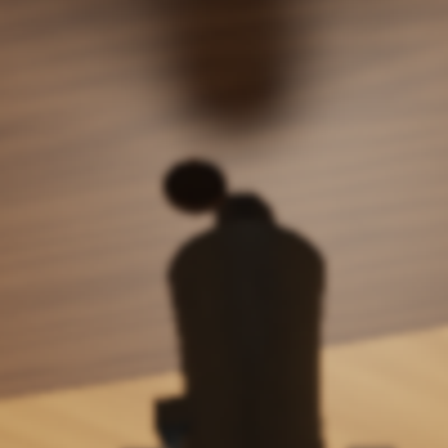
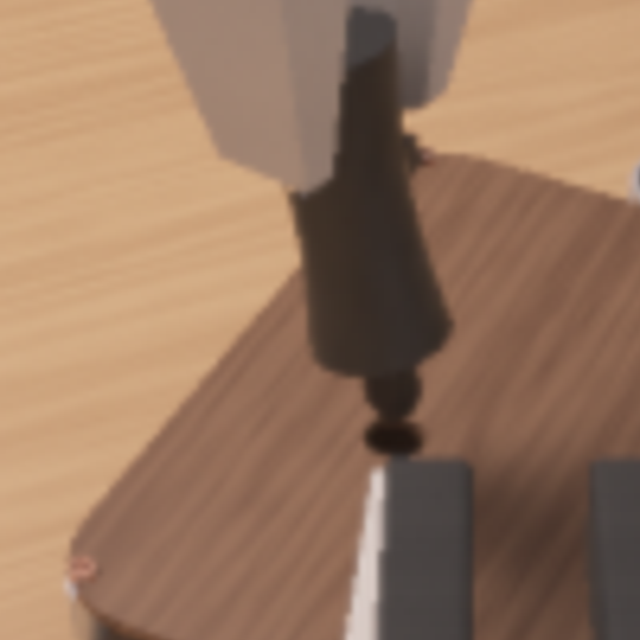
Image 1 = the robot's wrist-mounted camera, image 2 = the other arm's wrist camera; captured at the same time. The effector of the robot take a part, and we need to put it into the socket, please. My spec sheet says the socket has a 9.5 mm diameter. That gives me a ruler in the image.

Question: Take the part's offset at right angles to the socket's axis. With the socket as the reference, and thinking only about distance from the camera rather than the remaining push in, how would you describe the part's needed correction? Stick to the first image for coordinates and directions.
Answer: Further from the camera
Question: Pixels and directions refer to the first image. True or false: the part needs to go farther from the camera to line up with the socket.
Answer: True
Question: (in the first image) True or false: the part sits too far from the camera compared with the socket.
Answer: False
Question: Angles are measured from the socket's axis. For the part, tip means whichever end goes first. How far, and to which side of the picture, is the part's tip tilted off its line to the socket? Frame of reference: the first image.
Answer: 2° to the left
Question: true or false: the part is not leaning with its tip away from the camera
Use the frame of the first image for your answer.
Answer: true
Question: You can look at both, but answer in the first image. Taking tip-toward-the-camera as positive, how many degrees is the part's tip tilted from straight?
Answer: 13 degrees
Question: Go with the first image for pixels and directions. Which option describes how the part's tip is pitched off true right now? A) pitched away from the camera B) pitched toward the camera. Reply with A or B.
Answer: B
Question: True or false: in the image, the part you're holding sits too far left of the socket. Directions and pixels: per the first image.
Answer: False
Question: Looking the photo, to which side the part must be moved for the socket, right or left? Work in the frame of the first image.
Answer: Left
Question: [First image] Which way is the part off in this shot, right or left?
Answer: It's off to the right.
